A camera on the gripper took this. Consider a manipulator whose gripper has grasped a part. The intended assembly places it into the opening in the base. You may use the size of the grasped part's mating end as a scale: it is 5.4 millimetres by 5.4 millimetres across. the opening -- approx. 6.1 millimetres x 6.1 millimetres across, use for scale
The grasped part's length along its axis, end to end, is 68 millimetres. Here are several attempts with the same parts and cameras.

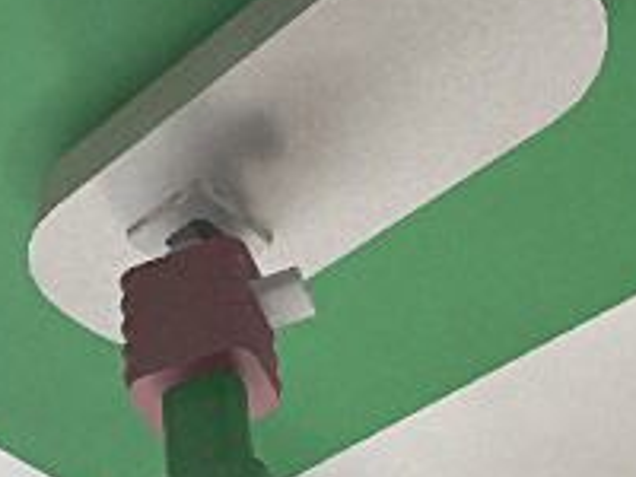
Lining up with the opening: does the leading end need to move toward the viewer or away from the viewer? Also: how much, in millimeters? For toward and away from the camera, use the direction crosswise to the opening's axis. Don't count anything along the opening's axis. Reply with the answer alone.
Toward, 0.9 mm

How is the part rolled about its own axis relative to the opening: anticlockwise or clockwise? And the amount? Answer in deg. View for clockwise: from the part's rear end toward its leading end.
Clockwise, 23 degrees

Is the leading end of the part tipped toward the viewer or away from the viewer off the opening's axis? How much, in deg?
Away, 4 degrees

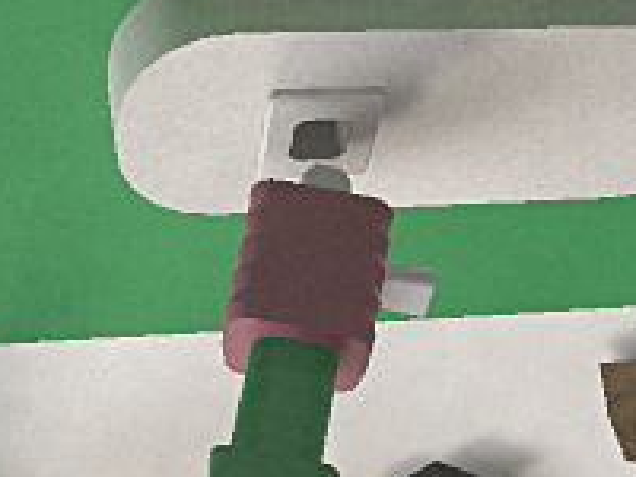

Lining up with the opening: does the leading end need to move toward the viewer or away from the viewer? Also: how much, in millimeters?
Toward, 2.3 mm

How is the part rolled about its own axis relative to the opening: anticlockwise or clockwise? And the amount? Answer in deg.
Anticlockwise, 2 degrees

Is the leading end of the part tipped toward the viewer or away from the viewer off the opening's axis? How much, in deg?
Away, 4 degrees

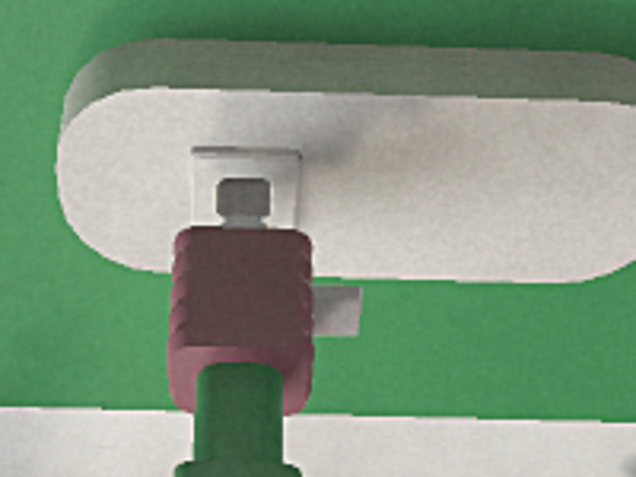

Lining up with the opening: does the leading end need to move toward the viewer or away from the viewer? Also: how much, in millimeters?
0.0 mm

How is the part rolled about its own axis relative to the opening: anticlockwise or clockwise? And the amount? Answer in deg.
0 degrees

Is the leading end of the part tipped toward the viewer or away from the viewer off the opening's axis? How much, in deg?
0 degrees

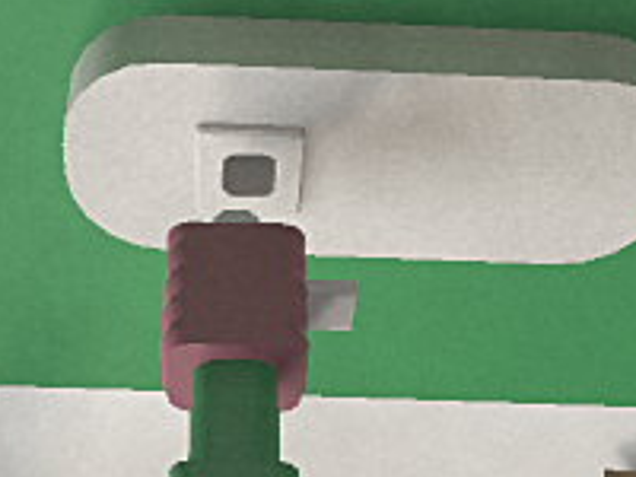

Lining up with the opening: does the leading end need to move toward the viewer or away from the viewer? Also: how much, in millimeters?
Toward, 0.1 mm

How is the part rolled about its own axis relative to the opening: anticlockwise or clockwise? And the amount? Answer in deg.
Anticlockwise, 1 degree

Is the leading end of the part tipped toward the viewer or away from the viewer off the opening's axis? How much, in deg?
Toward, 1 degree

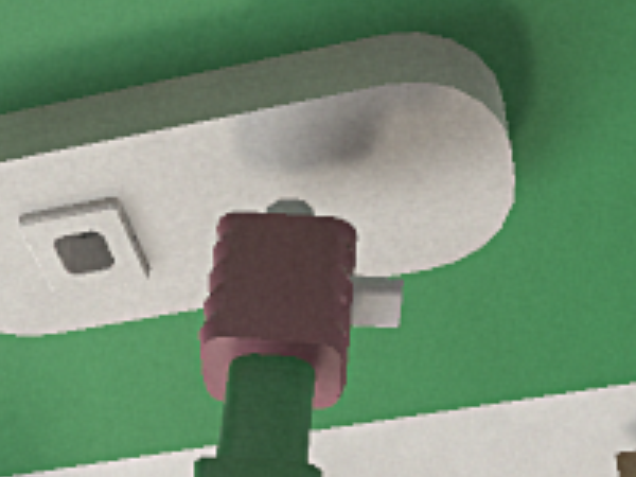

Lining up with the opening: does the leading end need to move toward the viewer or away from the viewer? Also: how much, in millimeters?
Away, 11.6 mm

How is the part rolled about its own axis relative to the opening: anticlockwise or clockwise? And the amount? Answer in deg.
Clockwise, 14 degrees

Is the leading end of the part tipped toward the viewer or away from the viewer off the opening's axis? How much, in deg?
Toward, 4 degrees

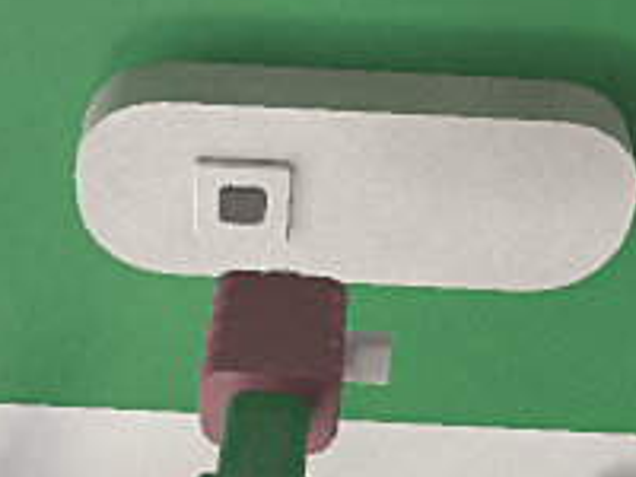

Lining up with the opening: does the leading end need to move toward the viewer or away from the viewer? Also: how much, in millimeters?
Away, 4.0 mm

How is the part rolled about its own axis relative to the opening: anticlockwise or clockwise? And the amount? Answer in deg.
0 degrees

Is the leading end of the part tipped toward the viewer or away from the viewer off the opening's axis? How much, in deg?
Away, 5 degrees

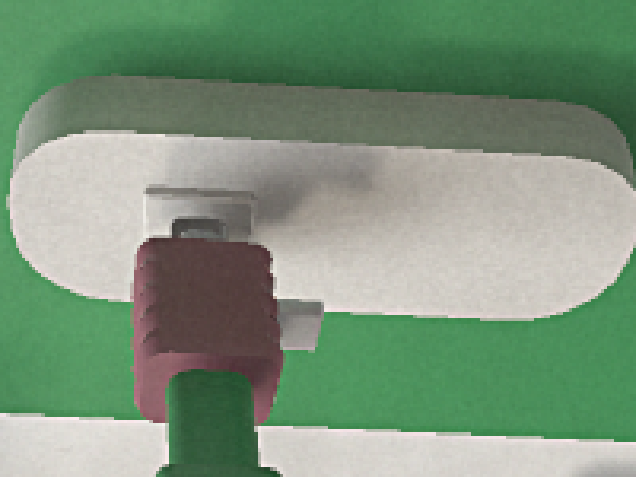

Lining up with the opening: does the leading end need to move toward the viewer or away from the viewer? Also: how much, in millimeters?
Toward, 0.1 mm

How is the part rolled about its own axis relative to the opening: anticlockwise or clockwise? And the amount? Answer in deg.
Clockwise, 6 degrees

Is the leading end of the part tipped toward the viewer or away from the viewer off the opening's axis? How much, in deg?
Away, 6 degrees
